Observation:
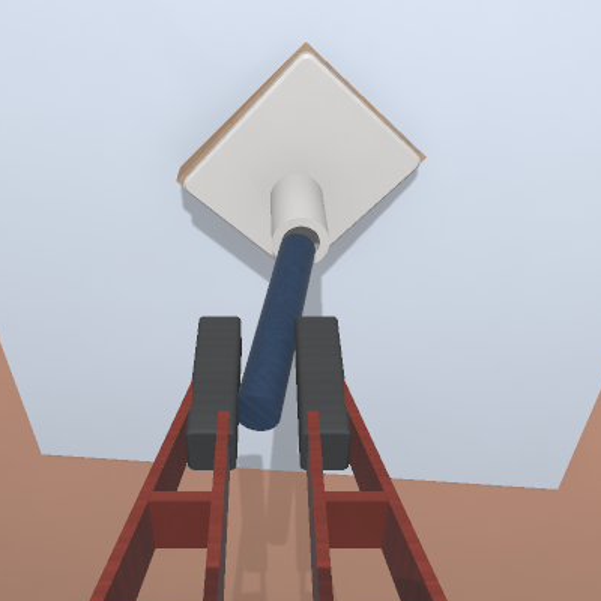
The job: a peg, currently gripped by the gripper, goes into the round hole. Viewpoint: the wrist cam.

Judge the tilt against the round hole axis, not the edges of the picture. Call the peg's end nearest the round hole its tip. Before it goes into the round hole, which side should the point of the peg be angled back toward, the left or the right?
It should be angled back toward the left.
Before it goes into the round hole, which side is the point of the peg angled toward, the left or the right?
It's angled toward the right.
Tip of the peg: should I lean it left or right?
Left.
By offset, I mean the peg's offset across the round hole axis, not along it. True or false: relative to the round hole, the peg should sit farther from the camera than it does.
False
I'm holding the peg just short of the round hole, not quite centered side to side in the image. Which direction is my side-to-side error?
Leftward.
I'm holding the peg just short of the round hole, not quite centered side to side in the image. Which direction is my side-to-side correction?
Rightward.
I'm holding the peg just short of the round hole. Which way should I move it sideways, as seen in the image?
Right.
